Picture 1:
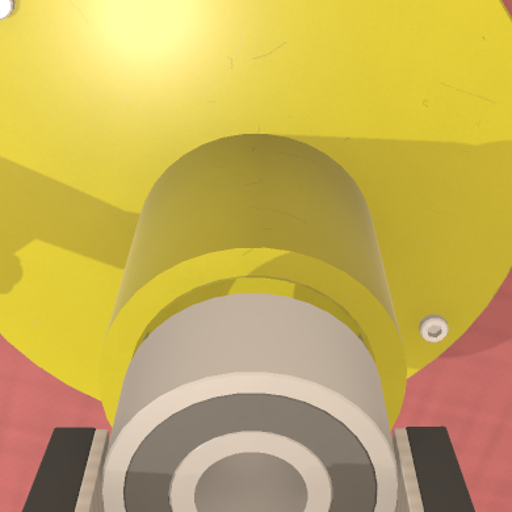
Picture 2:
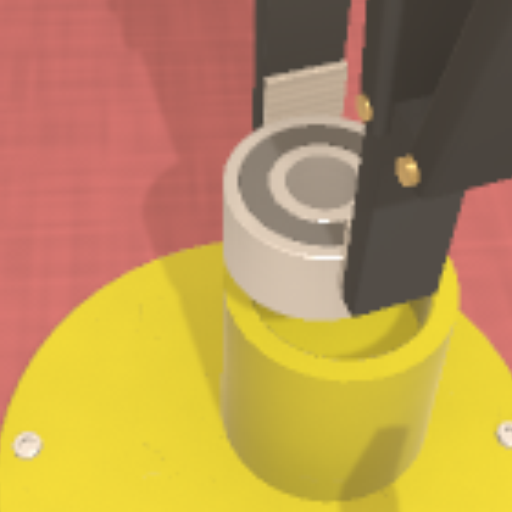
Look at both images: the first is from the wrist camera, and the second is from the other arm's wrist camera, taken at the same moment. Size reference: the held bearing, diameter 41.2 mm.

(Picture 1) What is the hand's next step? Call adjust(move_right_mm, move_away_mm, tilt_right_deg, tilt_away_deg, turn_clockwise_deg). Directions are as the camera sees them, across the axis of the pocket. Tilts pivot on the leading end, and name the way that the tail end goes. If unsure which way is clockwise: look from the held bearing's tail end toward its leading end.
adjust(0.1, 7.6, 0, 0, 0)
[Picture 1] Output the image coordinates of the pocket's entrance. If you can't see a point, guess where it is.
(253, 383)
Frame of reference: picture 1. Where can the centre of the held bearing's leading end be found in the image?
(252, 405)
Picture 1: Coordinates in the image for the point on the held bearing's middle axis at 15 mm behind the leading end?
(251, 472)
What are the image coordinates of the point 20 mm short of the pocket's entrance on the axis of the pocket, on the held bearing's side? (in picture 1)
(252, 461)
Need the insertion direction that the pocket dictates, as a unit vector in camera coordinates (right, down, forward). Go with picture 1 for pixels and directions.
[-0.04, -0.39, 0.92]
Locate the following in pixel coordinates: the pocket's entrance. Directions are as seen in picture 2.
(341, 281)
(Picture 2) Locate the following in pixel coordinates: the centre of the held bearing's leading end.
(316, 244)
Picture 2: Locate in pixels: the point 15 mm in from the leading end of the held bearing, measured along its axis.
(321, 197)
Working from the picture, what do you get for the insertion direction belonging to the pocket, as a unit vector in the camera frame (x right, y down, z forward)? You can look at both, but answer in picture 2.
[-0.06, 0.71, 0.70]
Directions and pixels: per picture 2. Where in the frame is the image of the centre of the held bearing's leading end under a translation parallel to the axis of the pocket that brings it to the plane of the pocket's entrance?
(311, 290)
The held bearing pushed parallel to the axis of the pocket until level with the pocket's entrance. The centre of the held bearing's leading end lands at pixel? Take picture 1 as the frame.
(253, 347)
